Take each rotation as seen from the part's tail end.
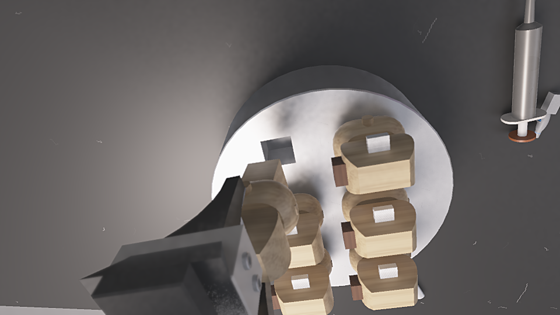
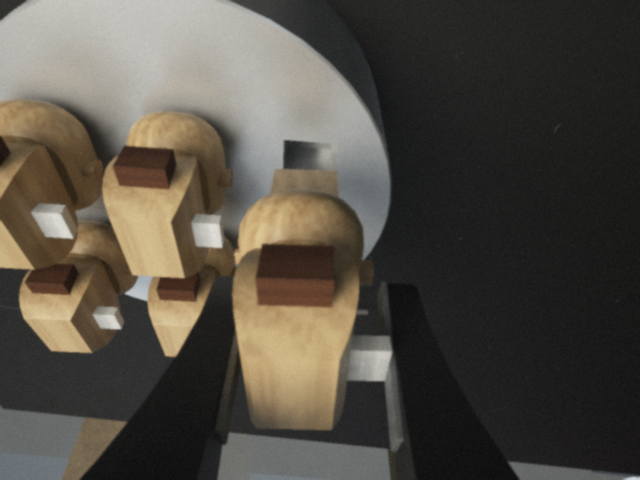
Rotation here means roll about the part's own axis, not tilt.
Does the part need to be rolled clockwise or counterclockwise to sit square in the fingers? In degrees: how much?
0°
